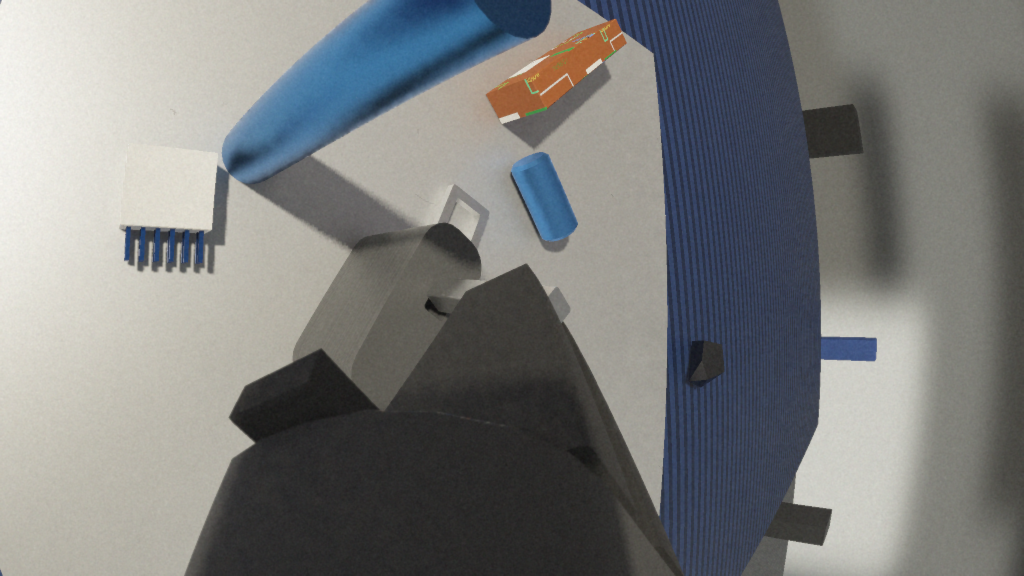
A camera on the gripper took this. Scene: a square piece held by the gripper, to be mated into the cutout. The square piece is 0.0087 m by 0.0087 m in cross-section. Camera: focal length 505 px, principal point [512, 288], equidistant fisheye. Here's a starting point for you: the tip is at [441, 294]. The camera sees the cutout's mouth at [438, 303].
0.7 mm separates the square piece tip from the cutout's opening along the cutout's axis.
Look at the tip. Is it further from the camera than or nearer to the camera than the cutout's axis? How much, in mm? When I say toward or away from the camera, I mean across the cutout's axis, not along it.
0 mm
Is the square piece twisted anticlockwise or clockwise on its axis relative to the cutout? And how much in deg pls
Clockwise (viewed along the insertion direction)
Clockwise, 12.5 degrees
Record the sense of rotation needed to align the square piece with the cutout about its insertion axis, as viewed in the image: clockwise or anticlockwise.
anticlockwise
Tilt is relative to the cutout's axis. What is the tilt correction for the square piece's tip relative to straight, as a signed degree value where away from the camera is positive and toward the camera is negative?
-5.3°
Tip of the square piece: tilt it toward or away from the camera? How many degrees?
Toward, 5.3°
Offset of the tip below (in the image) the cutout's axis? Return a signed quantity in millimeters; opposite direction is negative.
-3
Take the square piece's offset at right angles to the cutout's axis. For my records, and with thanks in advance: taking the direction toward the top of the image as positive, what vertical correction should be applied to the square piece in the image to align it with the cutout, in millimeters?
-3 mm
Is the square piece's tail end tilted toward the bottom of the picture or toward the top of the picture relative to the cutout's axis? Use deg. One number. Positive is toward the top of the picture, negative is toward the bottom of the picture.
-4.3
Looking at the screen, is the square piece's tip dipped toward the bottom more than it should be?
No
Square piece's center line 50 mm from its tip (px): [548, 308]
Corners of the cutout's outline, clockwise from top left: [435, 283], [453, 299], [441, 322], [423, 307]
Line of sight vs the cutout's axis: 37.9 degrees
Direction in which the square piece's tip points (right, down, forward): [-0.65, -0.06, 0.75]
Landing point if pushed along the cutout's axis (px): [439, 294]
